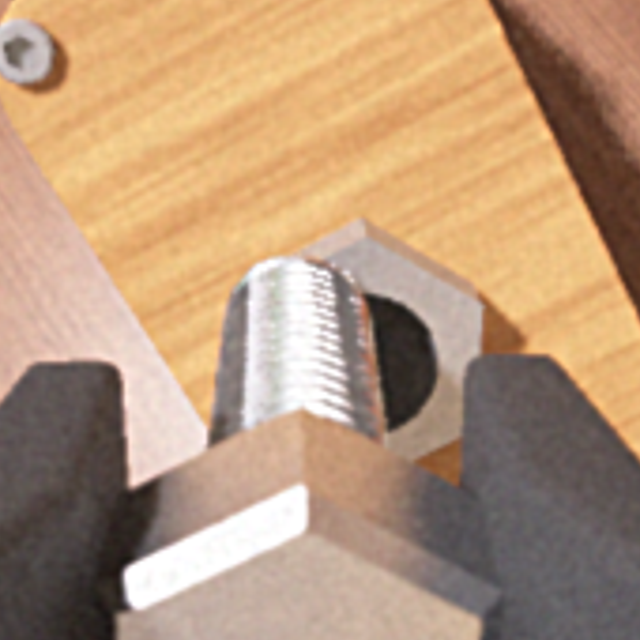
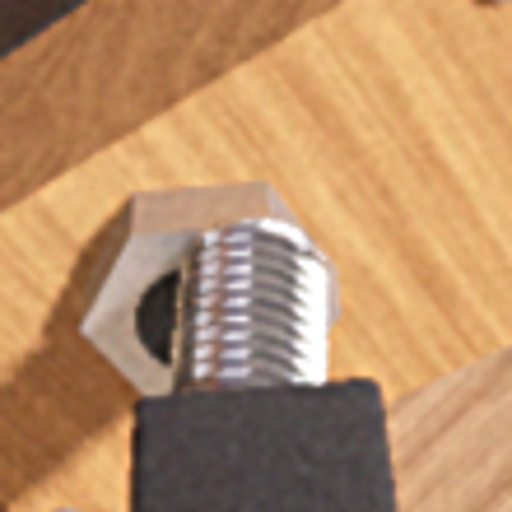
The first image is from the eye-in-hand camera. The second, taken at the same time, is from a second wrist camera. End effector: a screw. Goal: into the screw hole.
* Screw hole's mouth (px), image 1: [361, 367]
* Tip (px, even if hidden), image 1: [297, 321]
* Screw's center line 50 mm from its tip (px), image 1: [297, 602]
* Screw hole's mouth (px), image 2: [209, 321]
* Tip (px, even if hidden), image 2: [254, 272]
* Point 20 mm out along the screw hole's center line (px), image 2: [211, 448]
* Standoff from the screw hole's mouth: 0.6 mm
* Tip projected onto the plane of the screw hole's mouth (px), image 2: [254, 269]
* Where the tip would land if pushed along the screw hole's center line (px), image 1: [297, 319]

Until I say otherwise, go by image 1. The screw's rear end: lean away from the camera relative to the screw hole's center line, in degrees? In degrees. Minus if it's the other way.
4

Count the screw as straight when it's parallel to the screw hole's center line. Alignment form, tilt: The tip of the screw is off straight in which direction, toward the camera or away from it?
The tip is off straight by 4° toward the camera.

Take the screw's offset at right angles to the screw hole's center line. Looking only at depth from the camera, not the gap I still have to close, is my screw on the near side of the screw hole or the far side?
It's on the near side.

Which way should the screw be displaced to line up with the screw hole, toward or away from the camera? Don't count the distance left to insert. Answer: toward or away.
away

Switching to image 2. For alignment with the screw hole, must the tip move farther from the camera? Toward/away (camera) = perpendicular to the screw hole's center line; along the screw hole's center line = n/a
Yes
